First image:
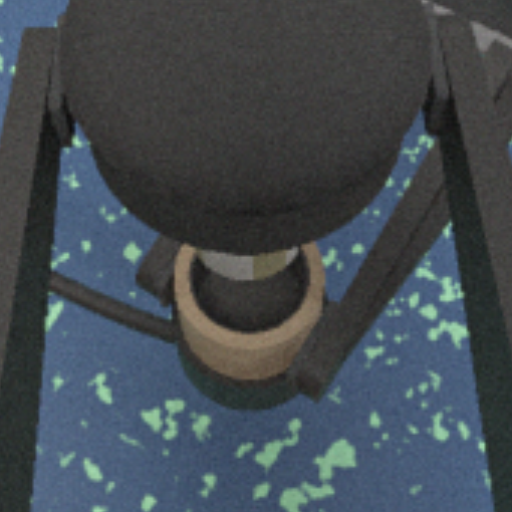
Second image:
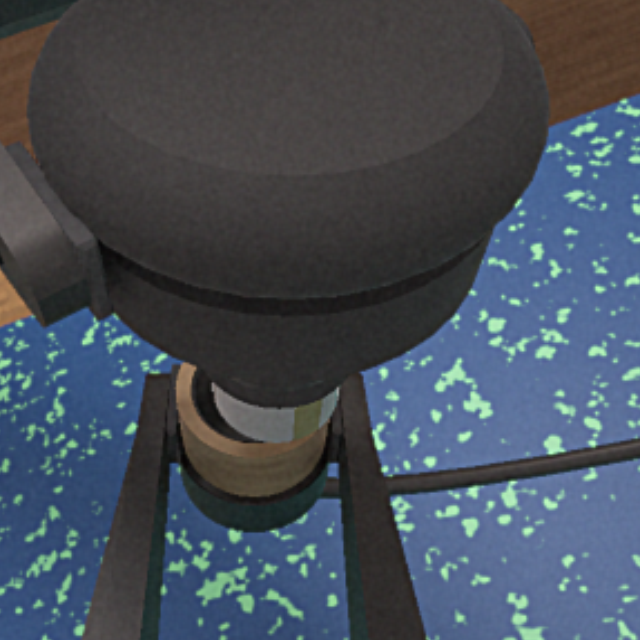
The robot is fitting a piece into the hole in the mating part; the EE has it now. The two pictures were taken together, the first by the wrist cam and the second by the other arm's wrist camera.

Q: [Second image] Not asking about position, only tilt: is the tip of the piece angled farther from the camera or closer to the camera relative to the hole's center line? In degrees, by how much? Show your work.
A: Tip at (275, 390)
50 mm back along its center line: (286, 94)
If it were straight, that would be at (289, 92)
The difference has a component of 1.5 px closer to the camera
At about 6.85 px/mm, that's 1.5 / 6.85 = 0.2 mm
Its rear end leans asin(0.2 / 50) = 0° that way
So: 0 degrees
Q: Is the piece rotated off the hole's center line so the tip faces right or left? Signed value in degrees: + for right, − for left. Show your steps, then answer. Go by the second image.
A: Tip at (275, 390)
50 mm back along its center line: (286, 94)
If it were straight, that would be at (289, 92)
The difference has a component of 3.7 px left
At about 11.12 px/mm, that's 3.7 / 11.12 = 0.3 mm
Its rear end leans asin(0.3 / 50) = 0° that way
So: 0
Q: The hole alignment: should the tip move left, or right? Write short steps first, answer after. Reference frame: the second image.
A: Tip at (275, 390), hole at (254, 386)
Gap along the axis ≈ 5.6 mm
Pushed straight in, it lands at (274, 409)
Its miss has a component of 21.2 px right
Scale that way ≈ 6.42 px/mm
Offset = 21.2 / 6.42 = 3.3 mm
So: left
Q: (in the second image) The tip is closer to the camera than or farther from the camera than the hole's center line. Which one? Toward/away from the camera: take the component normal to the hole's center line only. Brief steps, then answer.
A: The second image: tip at (275, 390), hole at (254, 386)
The first image: tip at (246, 229), hole at (249, 274)
Let g be the gap along the axis, d the offset away from the second image's camera, and s the offset to the right in the second image
s ≈ 3.3 mm
In the second image it looks -0.5 mm out along the axis: 0.54 g + 0.84 d - 0.02 s = -0.5
In the first image it looks 7.1 mm out along the axis: 0.41 g - 0.73 d + 0.54 s = 7.1
Solving: g = 5.6 mm, d = -4.1 mm
So: closer
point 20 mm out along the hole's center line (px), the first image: (248, 216)
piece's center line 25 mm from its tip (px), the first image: (245, 148)
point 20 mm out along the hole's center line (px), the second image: (254, 306)
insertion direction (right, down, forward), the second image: [0.00, 0.56, 0.83]
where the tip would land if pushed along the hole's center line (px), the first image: (247, 245)
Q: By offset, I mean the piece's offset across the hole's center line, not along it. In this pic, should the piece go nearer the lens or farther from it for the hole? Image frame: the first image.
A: Nearer
